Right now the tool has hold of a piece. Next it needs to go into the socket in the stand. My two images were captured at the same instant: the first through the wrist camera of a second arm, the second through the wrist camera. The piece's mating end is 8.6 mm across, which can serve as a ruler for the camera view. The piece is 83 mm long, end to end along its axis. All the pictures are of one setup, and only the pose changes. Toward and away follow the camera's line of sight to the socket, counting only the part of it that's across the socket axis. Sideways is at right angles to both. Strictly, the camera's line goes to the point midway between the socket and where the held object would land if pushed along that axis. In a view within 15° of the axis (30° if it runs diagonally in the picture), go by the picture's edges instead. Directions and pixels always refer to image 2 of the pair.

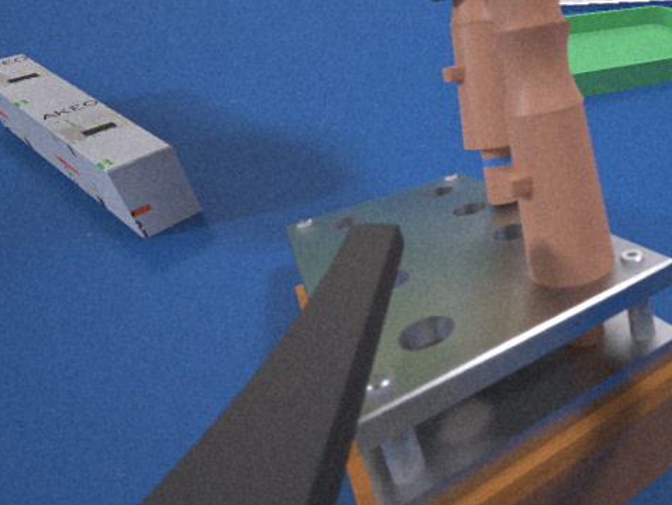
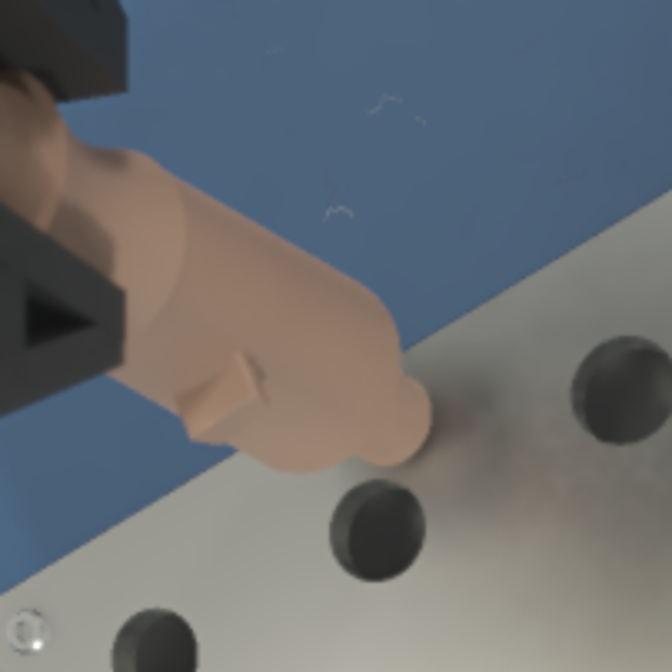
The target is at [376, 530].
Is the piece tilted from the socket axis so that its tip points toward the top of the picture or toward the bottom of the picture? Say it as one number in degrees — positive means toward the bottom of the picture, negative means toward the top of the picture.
0

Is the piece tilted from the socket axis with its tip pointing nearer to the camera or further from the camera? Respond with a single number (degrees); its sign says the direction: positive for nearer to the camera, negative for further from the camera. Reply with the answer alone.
+6

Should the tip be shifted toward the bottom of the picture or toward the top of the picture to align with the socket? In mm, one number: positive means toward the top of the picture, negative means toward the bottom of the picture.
-9.6

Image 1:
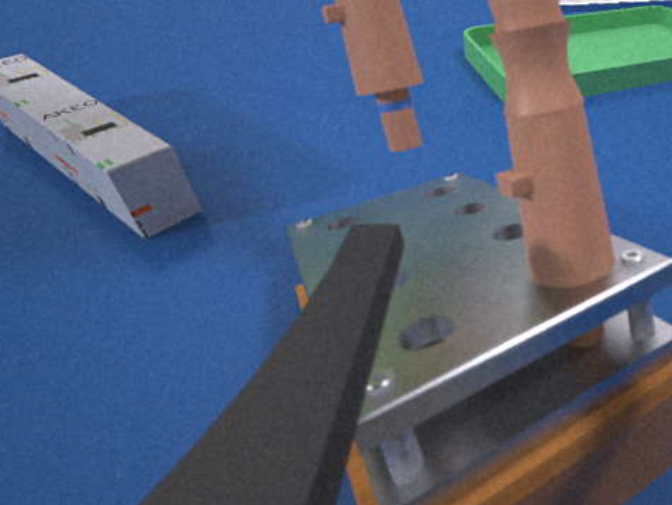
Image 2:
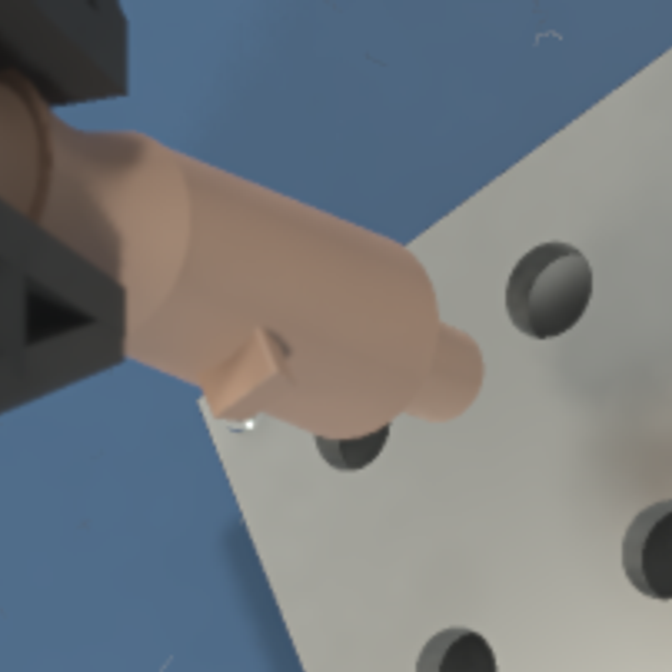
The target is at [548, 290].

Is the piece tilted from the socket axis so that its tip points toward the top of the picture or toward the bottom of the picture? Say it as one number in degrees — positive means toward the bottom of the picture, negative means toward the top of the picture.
0

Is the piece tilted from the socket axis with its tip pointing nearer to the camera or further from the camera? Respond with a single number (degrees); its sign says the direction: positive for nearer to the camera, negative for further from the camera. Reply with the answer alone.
0

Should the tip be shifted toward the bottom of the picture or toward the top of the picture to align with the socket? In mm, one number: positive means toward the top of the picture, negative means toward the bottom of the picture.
+11.3

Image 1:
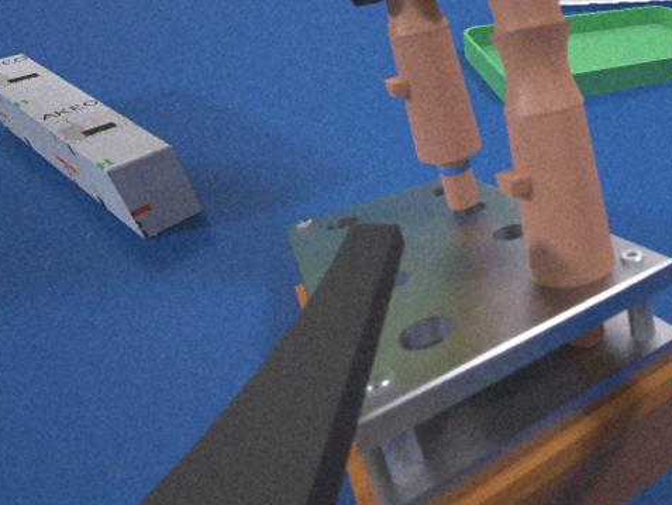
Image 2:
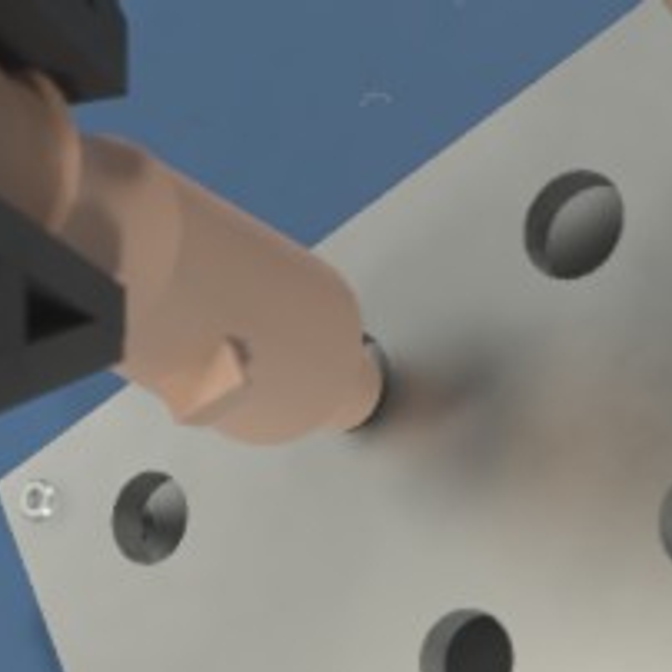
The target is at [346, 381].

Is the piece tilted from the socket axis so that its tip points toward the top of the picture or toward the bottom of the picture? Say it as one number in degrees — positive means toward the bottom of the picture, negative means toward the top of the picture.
+4

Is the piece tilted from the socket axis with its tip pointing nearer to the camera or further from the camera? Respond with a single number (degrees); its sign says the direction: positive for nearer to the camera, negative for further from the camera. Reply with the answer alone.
-8

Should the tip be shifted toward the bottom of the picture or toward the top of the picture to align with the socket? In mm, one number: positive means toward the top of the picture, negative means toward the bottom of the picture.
+0.7

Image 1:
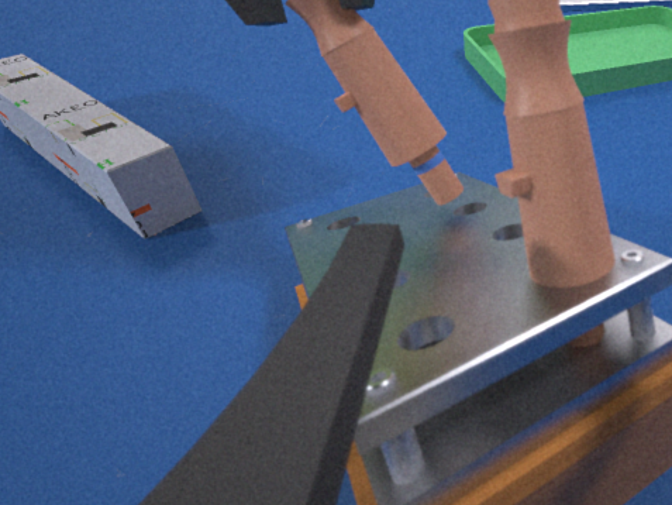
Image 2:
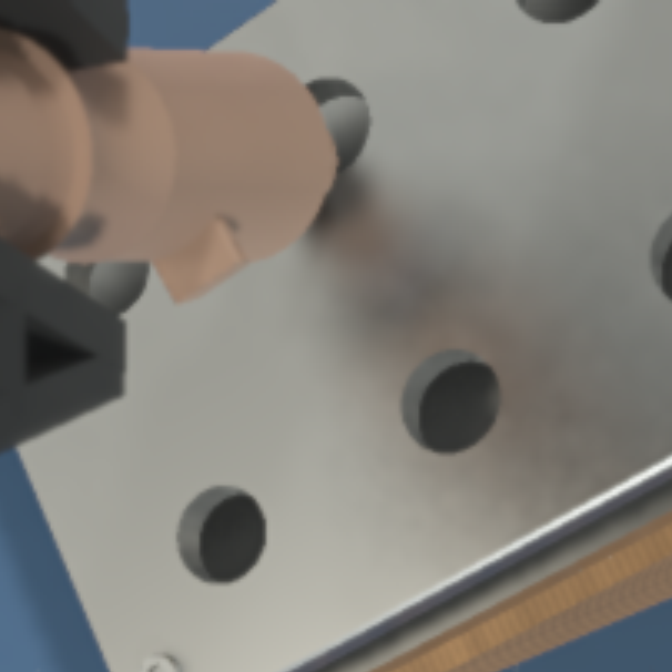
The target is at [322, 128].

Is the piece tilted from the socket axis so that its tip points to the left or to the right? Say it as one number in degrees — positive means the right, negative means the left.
-4

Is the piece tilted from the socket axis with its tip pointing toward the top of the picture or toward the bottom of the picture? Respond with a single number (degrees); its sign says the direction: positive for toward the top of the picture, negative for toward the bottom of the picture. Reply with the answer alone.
+18

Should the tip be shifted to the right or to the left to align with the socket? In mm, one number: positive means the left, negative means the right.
-1.0

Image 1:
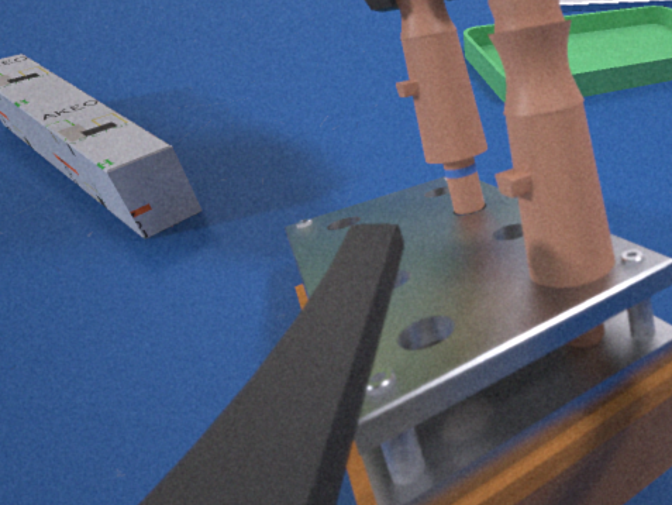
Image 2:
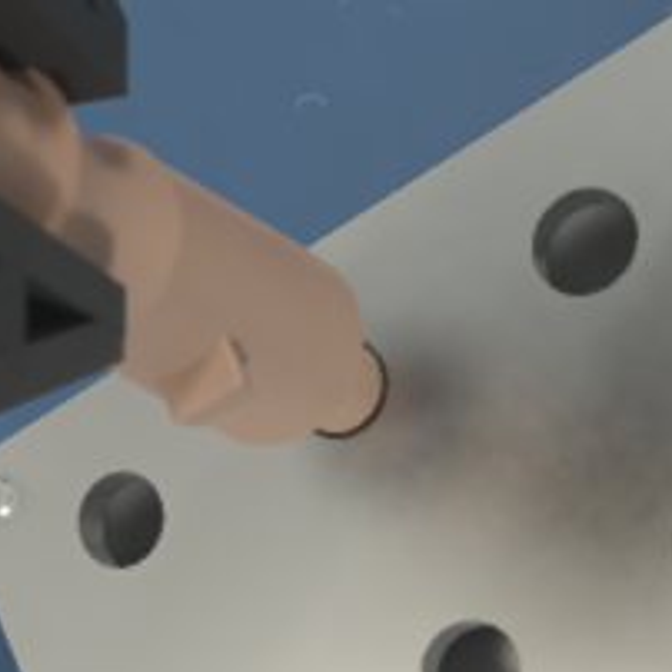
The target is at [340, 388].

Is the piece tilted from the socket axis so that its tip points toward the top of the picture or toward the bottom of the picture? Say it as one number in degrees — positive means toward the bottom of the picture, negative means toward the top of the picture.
0

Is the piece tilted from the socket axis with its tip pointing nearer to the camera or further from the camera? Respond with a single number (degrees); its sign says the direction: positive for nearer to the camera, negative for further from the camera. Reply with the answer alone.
0

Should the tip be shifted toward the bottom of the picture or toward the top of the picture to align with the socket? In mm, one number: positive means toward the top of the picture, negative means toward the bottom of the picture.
0.0

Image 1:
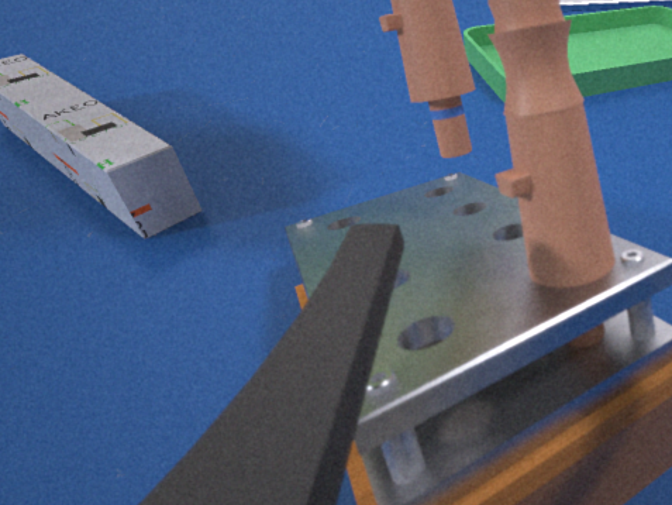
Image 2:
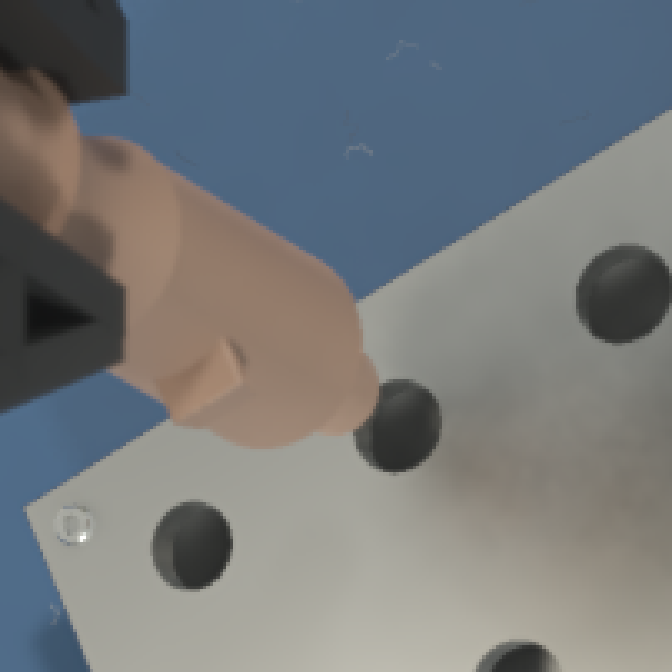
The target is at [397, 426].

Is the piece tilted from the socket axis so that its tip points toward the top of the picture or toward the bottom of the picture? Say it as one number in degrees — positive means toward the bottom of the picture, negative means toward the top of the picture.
0

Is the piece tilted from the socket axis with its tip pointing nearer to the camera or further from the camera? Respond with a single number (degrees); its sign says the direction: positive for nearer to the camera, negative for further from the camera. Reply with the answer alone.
0

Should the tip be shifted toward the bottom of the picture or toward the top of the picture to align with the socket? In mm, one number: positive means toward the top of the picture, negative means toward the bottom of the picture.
0.0
